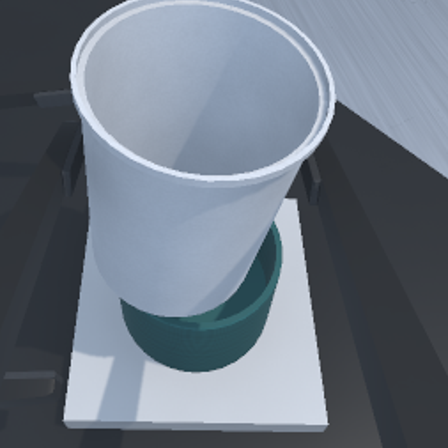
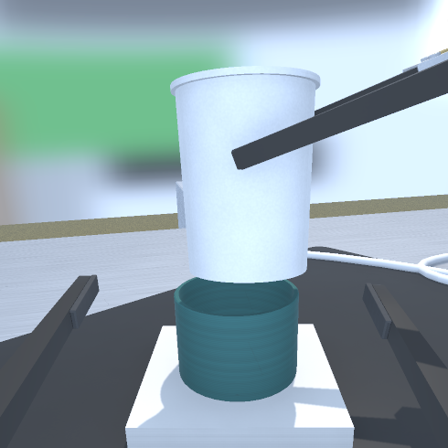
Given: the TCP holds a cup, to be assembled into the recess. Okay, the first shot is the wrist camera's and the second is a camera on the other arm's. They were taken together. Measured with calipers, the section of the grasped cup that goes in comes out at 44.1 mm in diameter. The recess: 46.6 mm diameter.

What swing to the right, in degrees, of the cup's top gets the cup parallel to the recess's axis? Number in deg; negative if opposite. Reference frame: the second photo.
0.2
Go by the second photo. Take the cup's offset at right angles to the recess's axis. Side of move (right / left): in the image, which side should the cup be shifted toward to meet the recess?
Left
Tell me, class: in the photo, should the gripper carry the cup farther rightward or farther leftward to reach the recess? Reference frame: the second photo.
It should carry it farther leftward.
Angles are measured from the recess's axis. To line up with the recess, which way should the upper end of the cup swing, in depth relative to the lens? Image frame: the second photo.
Toward the lens
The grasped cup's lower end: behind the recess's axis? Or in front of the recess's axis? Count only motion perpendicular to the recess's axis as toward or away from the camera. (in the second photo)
In front
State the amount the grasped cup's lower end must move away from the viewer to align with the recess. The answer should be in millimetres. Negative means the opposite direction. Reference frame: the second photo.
7.1
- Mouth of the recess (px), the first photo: (197, 244)
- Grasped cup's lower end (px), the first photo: (172, 238)
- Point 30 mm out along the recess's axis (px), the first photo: (200, 187)
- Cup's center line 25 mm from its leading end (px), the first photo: (182, 187)
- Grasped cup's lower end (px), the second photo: (247, 268)
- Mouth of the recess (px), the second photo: (235, 290)
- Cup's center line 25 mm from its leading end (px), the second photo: (246, 201)
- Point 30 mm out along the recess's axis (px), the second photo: (234, 217)
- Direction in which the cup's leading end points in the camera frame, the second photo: [0.03, 0.98, 0.21]
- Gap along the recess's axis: 11.9 mm
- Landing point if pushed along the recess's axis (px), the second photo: (247, 296)
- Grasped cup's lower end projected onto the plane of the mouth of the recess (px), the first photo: (173, 258)
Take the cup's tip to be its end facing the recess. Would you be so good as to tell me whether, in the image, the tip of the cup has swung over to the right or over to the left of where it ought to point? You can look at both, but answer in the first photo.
It has swung 5.7° over to the left.
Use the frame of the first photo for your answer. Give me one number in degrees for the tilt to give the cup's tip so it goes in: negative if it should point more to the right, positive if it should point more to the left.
-5.7°
